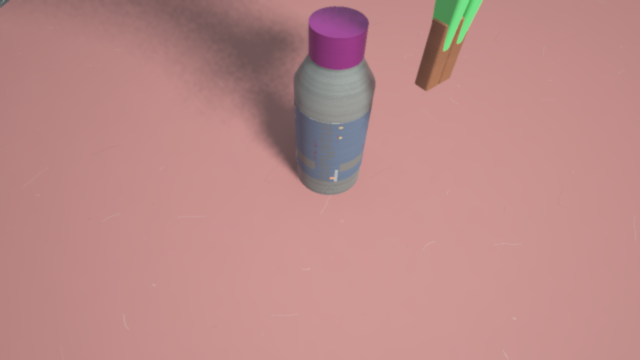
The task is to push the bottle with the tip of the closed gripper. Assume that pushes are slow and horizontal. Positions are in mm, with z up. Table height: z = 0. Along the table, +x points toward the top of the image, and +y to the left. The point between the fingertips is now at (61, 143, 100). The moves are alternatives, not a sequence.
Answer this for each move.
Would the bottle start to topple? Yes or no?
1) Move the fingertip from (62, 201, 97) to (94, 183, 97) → Yes
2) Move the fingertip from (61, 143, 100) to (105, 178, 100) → Yes
